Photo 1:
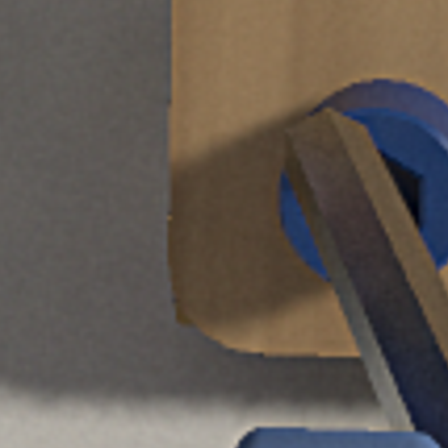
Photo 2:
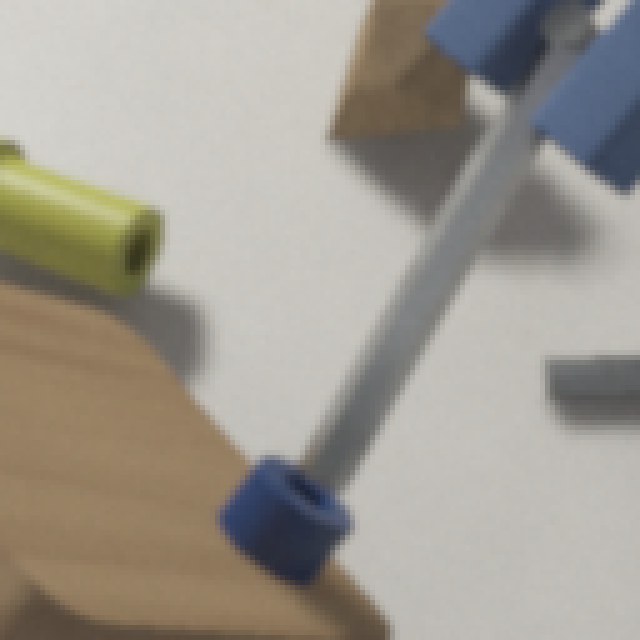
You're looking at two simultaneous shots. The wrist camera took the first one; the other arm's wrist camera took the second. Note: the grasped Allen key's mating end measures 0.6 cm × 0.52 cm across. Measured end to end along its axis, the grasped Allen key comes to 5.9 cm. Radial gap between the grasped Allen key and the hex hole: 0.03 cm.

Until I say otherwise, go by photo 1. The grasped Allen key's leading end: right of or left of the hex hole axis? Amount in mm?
left, 4.3 mm

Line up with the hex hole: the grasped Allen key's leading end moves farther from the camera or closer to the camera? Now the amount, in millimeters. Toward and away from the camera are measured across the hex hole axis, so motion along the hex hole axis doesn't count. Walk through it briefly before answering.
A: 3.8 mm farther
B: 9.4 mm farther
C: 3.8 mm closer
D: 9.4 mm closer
Photo 1: tip at (324, 146), hex hole at (374, 202)
Photo 2: tip at (319, 482), hex hole at (308, 491)
Let g be the gap along the axis, d the offset away from photo 1's camera, and s the offset to the right in photo 1
s ≈ -4.3 mm
In photo 1 it looks -2.8 mm out along the axis: 0.3 g + 0.95 d + 0.04 s = -2.8
In photo 2 it looks 1.4 mm out along the axis: 0.95 g + 0.21 d + 0.22 s = 1.4
Solving: g = 3.3 mm, d = -3.8 mm
Answer: A

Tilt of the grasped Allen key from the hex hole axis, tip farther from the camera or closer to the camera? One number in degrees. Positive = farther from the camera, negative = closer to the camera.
-4
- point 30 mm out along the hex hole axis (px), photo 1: (334, 357)
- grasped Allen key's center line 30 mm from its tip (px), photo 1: (422, 363)
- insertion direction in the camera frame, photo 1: [-0.02, -0.17, 0.99]
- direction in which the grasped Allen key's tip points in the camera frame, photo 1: [-0.29, -0.31, 0.91]
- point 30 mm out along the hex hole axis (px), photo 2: (479, 278)
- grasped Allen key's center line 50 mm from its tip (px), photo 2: (549, 79)
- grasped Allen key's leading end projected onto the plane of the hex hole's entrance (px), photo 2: (300, 505)
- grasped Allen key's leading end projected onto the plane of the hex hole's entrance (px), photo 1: (329, 133)

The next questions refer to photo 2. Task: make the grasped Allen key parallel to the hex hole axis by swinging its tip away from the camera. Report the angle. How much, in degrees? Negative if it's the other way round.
+16

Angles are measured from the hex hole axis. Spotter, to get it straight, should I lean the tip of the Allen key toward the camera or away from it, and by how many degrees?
Away from the camera, 16°
